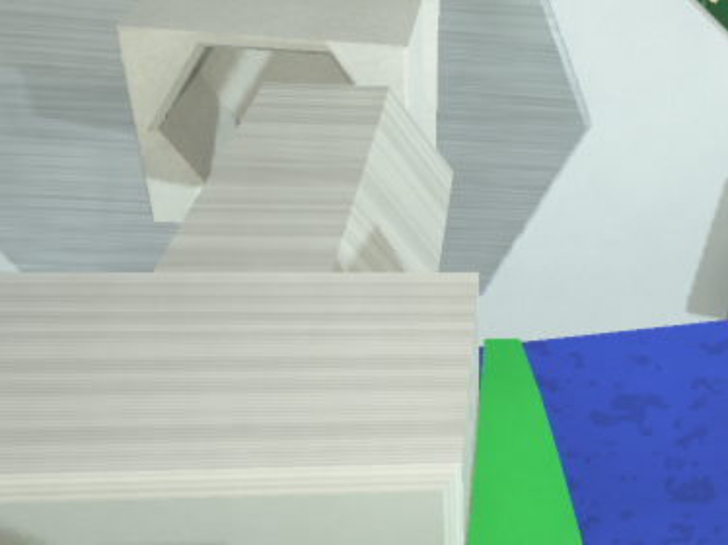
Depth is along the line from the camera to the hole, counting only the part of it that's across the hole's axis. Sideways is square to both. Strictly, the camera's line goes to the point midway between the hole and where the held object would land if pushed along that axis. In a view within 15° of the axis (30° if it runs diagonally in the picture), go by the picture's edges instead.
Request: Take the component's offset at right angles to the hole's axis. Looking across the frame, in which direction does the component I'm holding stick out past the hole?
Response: To the right.
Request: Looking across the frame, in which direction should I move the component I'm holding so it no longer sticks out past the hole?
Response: To the left.
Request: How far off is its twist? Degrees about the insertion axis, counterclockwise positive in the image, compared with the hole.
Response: +3
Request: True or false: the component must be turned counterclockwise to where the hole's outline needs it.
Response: False
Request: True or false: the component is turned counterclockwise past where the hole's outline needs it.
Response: True
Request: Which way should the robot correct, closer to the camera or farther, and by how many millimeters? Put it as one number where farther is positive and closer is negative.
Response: +4.7 mm
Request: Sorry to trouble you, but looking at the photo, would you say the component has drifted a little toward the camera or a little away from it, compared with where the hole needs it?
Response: toward
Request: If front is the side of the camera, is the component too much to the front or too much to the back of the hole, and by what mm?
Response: Too much to the front, 4.7 mm.
